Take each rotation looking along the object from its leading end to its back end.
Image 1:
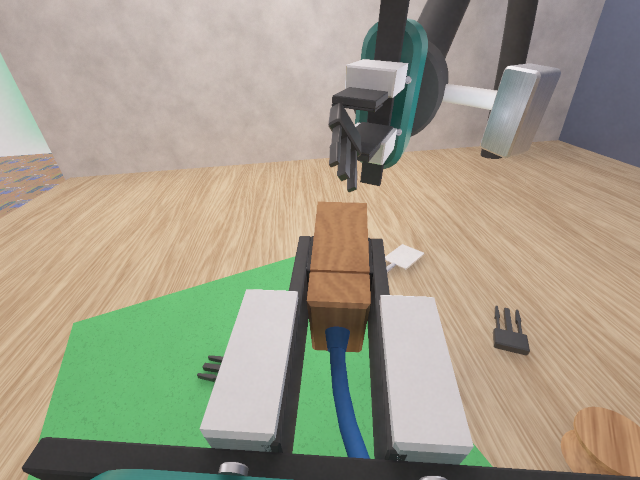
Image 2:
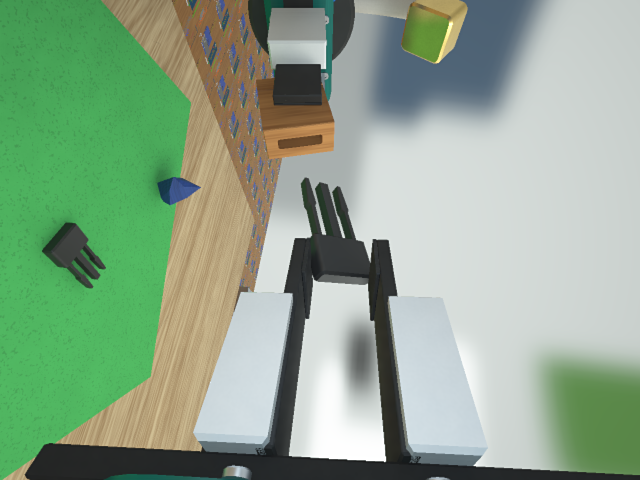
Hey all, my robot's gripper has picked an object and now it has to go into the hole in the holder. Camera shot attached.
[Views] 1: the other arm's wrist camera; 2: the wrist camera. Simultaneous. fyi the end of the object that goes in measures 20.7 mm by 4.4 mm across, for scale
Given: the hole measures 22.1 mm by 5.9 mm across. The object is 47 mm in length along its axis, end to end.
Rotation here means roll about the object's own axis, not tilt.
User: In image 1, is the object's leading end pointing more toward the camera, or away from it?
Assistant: Toward
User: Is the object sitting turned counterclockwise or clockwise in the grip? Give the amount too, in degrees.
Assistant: 33.1 degrees counterclockwise
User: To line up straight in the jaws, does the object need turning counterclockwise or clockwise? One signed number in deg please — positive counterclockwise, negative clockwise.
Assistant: -33.1
